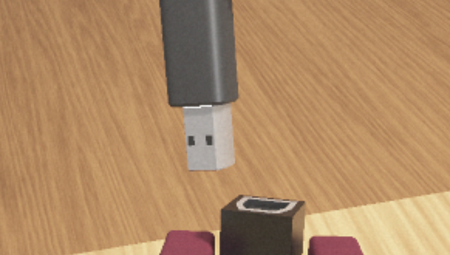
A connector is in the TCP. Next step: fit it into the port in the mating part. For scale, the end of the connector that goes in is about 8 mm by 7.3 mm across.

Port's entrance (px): (264, 205)
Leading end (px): (209, 167)
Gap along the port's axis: 8.0 mm
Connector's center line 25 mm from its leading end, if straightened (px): (212, 31)
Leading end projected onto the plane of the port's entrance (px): (208, 208)
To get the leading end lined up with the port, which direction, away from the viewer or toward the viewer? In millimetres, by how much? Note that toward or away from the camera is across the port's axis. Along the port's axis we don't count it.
Away, 4.3 mm
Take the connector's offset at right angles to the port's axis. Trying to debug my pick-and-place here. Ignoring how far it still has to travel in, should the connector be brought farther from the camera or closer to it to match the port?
Farther
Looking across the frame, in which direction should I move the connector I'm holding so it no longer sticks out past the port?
To the right.
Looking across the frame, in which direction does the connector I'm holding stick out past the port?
To the left.
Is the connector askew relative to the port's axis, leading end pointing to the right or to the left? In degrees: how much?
Right, 6°
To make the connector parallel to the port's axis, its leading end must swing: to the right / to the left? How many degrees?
Left, 6°
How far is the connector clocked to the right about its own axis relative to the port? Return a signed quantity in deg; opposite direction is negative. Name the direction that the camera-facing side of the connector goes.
-1
